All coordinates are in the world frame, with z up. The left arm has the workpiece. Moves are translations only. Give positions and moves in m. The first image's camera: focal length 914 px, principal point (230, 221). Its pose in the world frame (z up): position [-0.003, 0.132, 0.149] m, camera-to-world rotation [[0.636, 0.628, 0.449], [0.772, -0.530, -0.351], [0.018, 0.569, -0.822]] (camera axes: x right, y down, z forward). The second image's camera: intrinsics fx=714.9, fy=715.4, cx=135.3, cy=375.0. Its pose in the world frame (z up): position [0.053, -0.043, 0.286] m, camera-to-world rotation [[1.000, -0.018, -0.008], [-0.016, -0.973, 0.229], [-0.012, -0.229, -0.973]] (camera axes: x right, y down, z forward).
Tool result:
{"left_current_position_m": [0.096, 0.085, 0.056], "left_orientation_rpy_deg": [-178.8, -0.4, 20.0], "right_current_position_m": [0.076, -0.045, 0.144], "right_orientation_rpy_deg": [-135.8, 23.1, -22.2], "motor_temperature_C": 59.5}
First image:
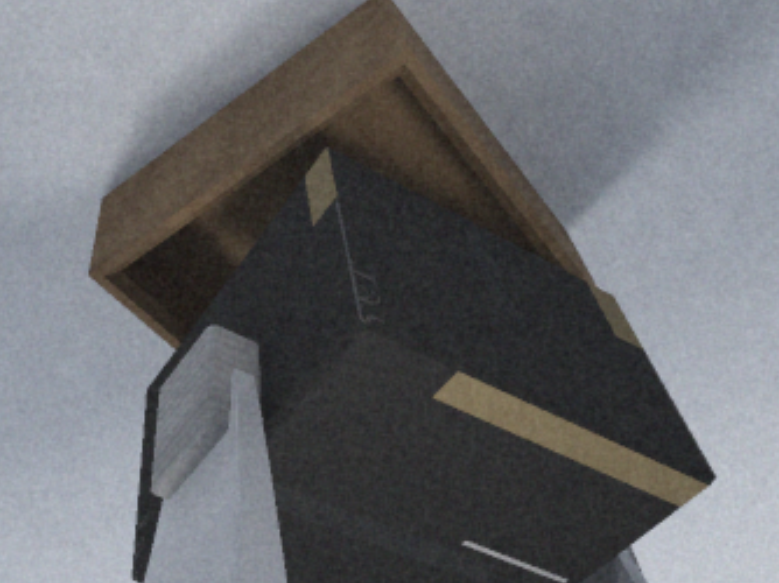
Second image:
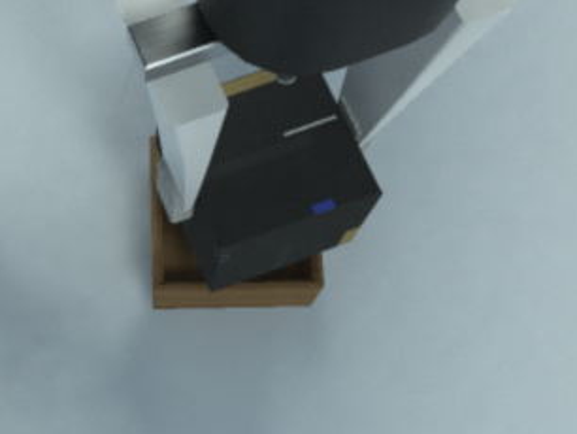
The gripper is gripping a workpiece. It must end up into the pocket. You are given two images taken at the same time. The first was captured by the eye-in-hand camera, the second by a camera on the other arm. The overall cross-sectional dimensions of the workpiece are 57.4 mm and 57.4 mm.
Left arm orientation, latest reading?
[-178.8, -0.4, 20.0]

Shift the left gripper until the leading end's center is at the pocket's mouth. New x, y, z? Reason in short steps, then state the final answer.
Now at [0.096, 0.085, 0.056]
Move by [-0.005, 0.001, -0.007]
x: 0.096 - 0.005 = 0.091
y: 0.085 + 0.001 = 0.086
z: 0.056 - 0.007 = 0.049
Answer: [0.091, 0.086, 0.049]

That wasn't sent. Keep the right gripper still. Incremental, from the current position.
[0.000, 0.000, 0.000]
